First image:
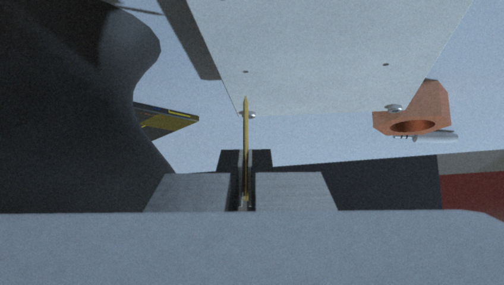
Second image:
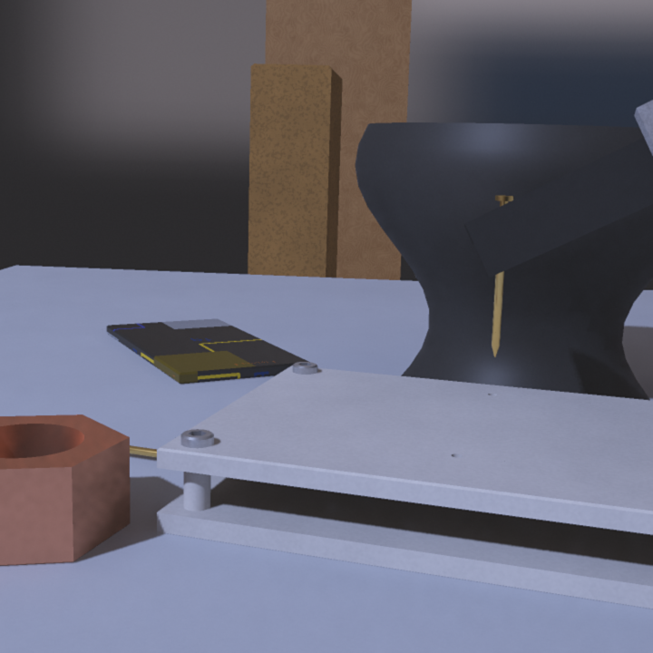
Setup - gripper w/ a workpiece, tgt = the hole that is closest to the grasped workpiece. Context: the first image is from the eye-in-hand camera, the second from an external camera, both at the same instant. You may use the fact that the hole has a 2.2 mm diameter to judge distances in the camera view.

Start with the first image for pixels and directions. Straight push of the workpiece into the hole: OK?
Yes. It's lined up and straight, so slide it straight in.
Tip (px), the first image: (245, 95)
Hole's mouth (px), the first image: (245, 71)
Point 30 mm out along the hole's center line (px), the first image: (245, 155)
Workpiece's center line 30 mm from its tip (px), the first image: (246, 181)
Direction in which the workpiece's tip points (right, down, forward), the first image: [-0.01, -0.97, 0.25]
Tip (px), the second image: (494, 356)
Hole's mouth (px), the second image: (492, 394)
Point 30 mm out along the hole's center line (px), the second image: (500, 263)
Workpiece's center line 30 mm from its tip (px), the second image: (502, 223)
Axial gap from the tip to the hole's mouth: 8.8 mm
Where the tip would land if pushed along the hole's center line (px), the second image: (492, 394)
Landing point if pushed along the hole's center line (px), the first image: (245, 71)
